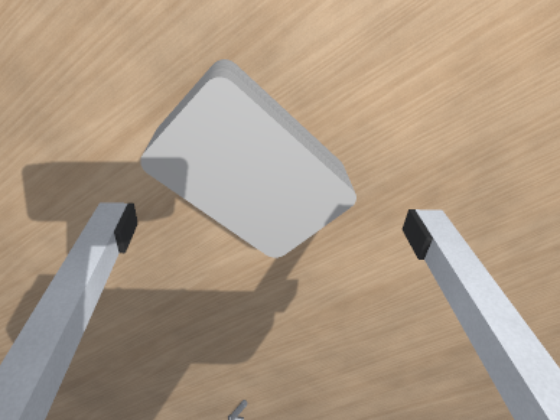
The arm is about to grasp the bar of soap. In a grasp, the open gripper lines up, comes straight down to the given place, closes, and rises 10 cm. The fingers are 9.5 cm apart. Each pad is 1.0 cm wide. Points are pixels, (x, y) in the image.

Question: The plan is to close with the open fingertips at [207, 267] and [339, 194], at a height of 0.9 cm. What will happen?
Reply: A finger hits the bar of soap on the way in.
